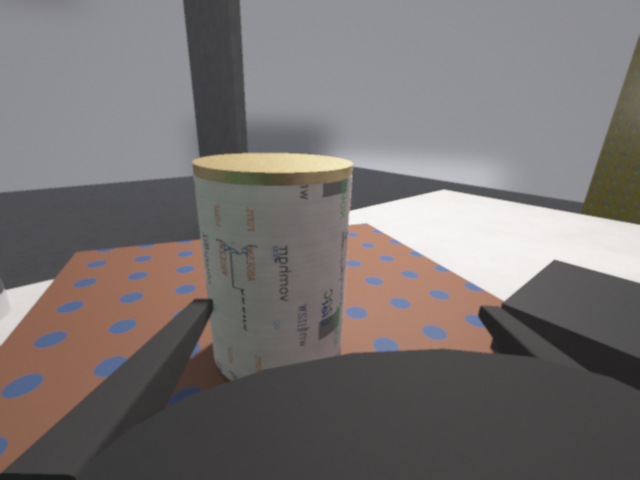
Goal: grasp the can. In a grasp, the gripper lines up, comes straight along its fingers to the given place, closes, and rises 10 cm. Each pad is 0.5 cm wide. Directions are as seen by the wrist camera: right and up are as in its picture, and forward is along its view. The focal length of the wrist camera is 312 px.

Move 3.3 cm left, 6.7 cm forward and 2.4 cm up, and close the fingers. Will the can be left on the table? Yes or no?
No

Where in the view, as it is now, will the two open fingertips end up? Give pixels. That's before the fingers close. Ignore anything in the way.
(195, 235) and (356, 239)

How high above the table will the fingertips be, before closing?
6.8 cm

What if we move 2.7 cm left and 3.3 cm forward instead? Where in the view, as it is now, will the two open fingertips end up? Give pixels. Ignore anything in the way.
(178, 288) and (379, 293)

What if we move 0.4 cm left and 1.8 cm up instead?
(199, 249) and (465, 256)
